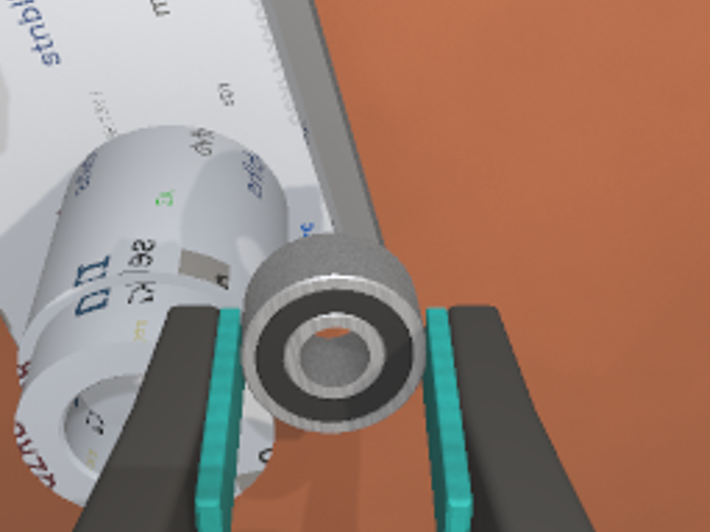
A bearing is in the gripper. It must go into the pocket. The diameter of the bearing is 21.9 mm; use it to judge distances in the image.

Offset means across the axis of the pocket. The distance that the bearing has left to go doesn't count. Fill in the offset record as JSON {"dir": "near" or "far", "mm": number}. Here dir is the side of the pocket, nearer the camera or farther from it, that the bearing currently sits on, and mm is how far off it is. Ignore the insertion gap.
{"dir": "near", "mm": 26}
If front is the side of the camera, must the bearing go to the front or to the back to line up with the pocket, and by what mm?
To the back, 26 mm.
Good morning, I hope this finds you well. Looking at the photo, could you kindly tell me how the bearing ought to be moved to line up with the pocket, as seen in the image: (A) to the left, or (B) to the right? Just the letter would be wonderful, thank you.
A
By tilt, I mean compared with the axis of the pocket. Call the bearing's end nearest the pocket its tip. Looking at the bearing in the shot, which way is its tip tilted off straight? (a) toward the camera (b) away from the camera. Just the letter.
b
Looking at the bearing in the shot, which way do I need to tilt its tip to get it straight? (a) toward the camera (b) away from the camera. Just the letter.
a
